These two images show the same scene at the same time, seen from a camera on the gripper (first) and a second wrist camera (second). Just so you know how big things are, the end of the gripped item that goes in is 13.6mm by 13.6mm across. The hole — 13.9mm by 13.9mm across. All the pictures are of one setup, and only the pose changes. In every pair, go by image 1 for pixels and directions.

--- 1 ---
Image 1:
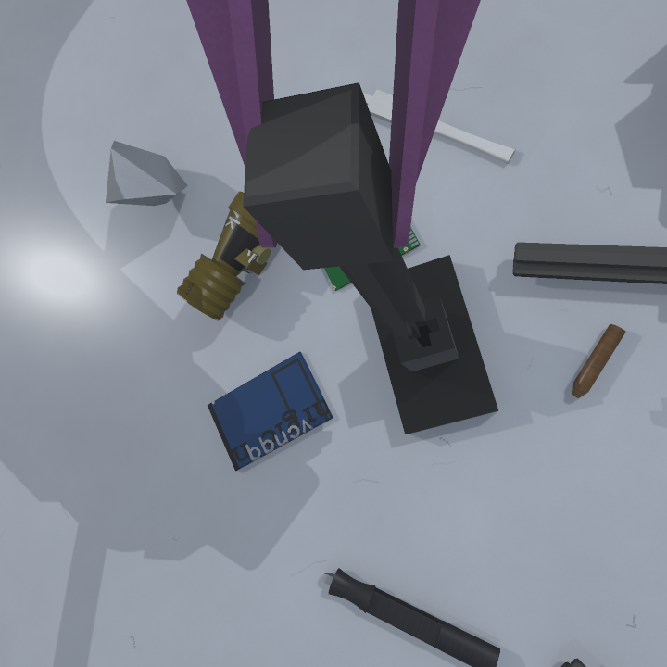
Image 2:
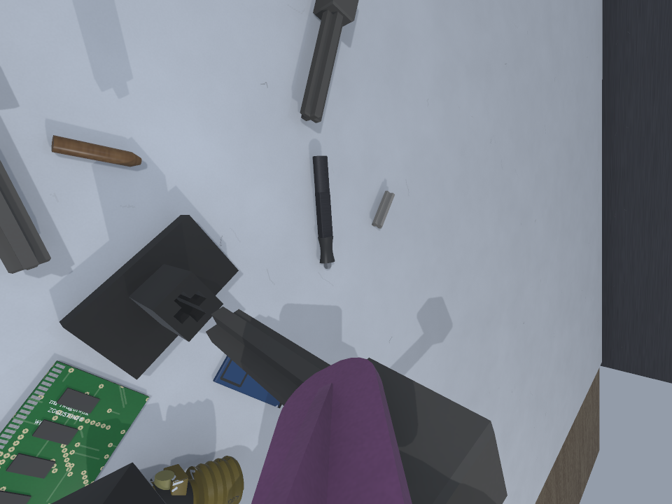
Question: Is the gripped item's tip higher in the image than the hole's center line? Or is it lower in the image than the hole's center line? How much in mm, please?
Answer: 0 mm

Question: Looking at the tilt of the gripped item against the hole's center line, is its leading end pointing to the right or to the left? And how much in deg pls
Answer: right, 2°

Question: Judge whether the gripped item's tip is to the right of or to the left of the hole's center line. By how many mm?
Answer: left, 2 mm

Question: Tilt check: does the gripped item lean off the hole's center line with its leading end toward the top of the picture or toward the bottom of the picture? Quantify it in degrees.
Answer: down, 5°
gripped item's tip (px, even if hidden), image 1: [404, 316]
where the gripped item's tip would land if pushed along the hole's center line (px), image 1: [415, 330]
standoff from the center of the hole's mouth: 28 mm

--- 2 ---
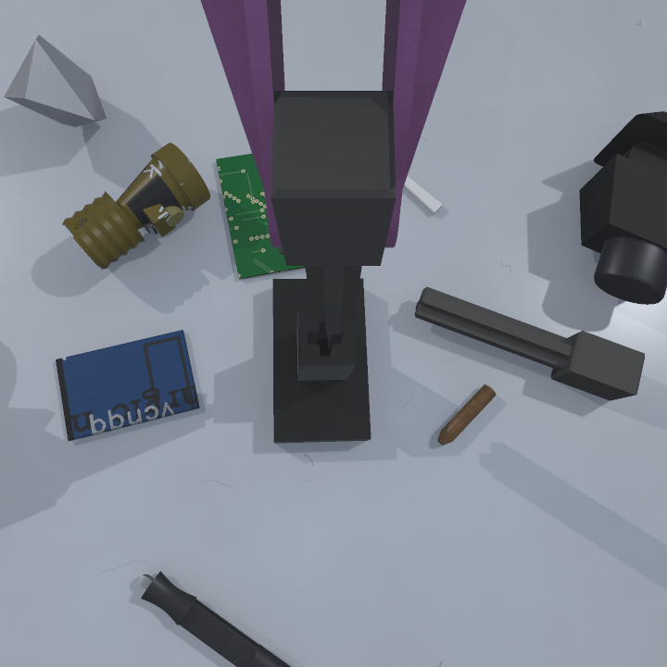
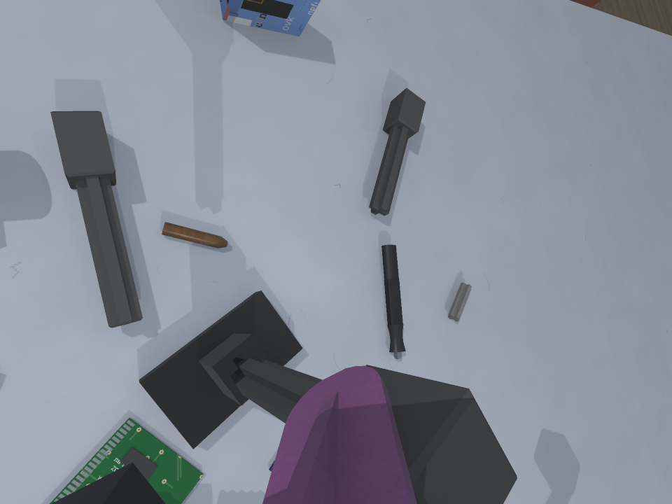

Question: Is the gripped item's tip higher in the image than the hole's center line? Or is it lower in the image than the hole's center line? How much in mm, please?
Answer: higher, 3 mm

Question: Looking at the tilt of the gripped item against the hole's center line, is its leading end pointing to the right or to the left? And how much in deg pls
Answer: right, 4°

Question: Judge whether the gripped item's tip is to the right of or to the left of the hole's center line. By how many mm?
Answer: right, 1 mm

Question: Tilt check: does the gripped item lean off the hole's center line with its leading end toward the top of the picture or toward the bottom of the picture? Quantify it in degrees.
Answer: 0°
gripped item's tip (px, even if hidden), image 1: [333, 315]
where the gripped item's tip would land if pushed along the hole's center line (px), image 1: [329, 330]
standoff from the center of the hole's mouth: 20 mm

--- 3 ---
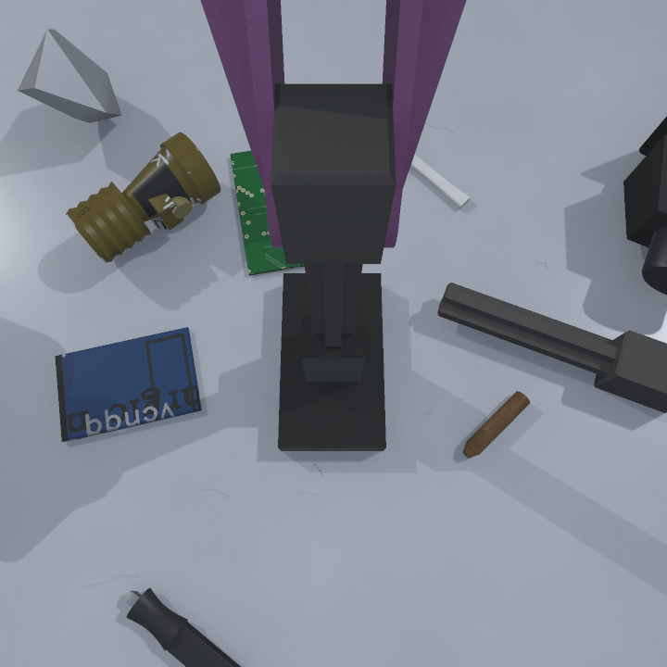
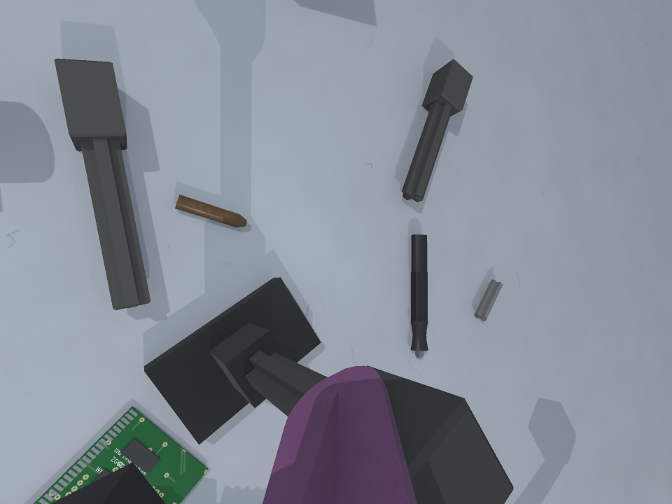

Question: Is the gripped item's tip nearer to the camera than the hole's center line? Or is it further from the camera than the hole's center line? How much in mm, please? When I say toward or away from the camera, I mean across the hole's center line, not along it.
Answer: 0 mm

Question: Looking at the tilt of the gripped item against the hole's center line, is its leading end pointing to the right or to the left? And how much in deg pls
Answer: 0°

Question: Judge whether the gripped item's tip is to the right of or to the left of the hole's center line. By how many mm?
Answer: 0 mm

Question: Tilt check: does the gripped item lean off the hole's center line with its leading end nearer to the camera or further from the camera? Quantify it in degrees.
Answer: 0°
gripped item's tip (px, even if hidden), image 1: [333, 328]
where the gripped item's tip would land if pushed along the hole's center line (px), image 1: [333, 328]
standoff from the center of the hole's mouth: 0 mm

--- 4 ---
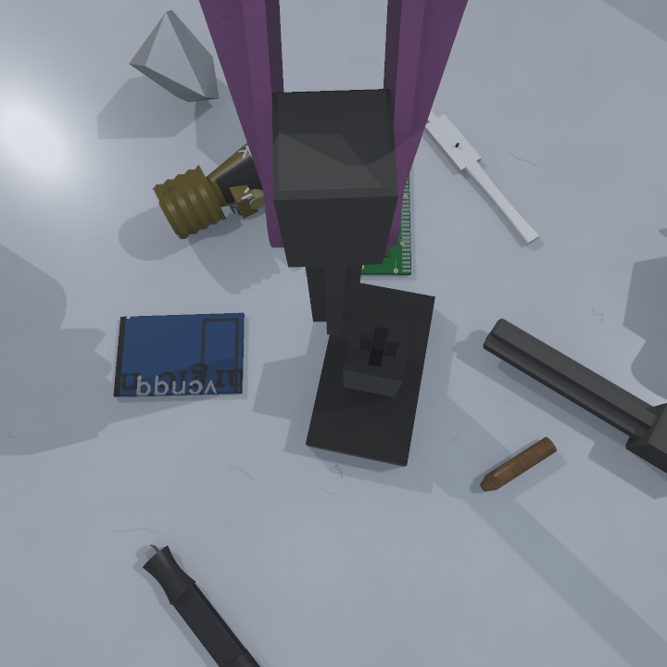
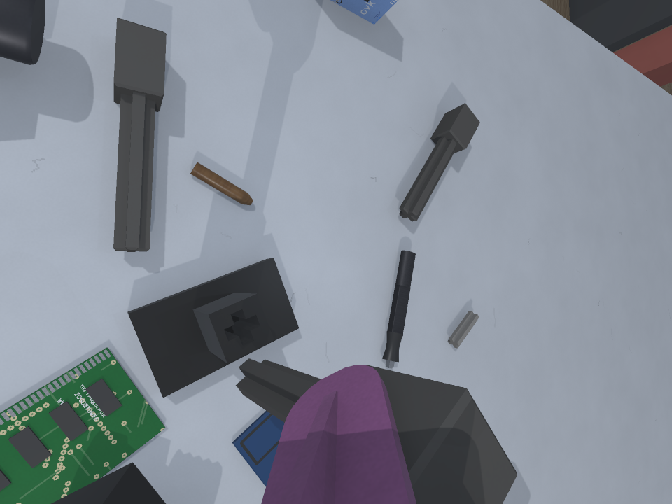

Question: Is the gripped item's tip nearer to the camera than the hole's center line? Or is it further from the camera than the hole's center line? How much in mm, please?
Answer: further, 8 mm

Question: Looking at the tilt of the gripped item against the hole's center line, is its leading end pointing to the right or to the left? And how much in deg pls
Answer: left, 2°

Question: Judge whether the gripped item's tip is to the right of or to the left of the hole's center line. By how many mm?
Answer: left, 15 mm

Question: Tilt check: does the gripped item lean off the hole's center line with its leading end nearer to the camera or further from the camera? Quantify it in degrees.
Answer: further, 2°
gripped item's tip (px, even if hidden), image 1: [333, 315]
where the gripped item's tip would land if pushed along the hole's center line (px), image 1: [334, 324]
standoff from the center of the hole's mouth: 10 mm

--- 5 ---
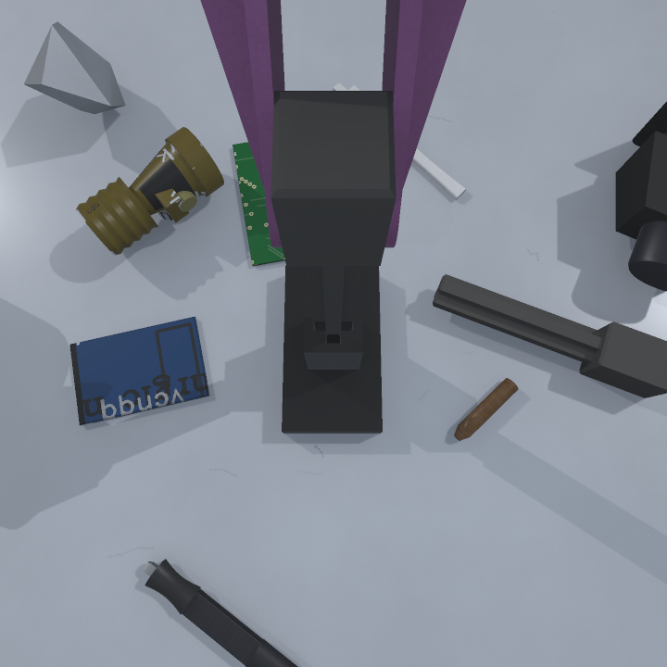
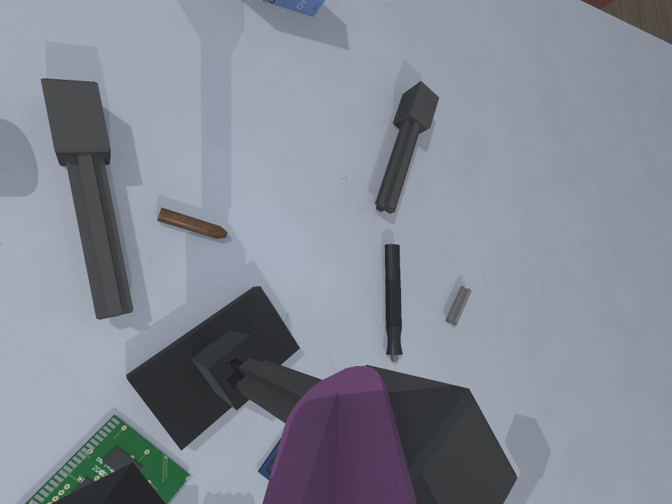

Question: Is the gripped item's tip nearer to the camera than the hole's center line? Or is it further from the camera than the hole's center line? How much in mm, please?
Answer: 0 mm

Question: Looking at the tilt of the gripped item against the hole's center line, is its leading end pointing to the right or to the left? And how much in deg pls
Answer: 0°

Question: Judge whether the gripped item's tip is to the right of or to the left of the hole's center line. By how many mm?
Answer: 0 mm

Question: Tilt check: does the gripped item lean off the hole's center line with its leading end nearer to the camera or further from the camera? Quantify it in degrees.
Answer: 0°
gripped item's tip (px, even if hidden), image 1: [333, 315]
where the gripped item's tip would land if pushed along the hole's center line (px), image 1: [333, 323]
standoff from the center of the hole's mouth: 11 mm

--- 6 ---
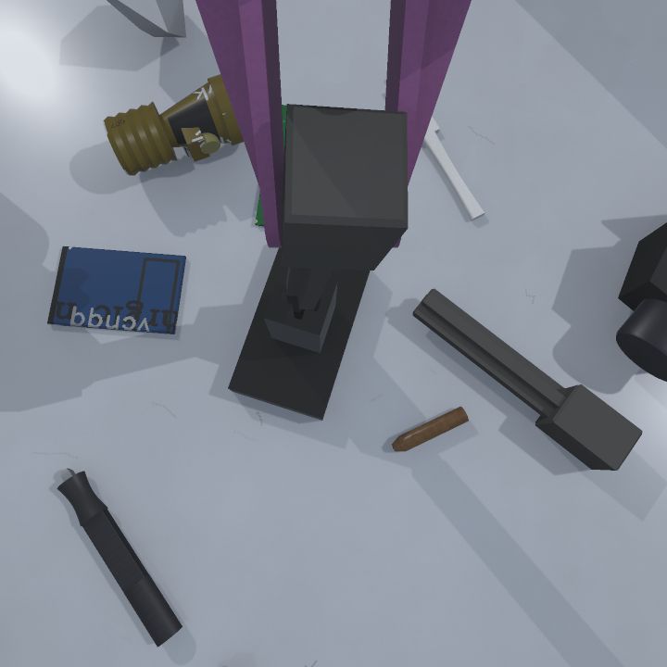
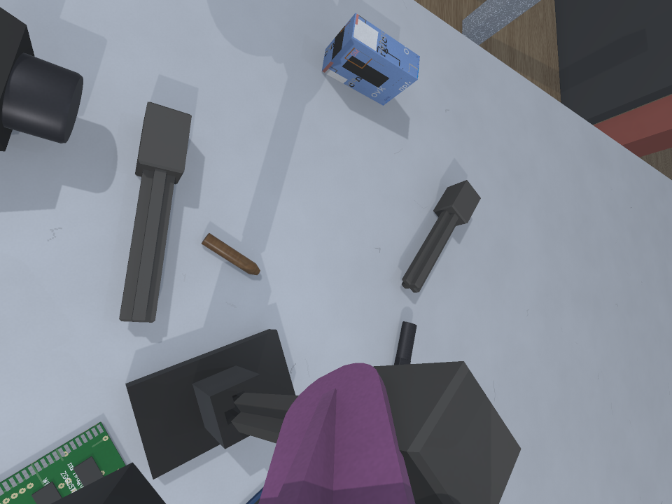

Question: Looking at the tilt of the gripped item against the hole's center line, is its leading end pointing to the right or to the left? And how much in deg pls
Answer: left, 5°

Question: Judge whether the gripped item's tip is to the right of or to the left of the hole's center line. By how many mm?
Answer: right, 2 mm

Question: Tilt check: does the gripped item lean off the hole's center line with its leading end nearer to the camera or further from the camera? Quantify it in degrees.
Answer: further, 7°
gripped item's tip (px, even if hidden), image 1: [306, 289]
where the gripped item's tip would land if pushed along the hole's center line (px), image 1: [307, 299]
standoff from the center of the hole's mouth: 11 mm
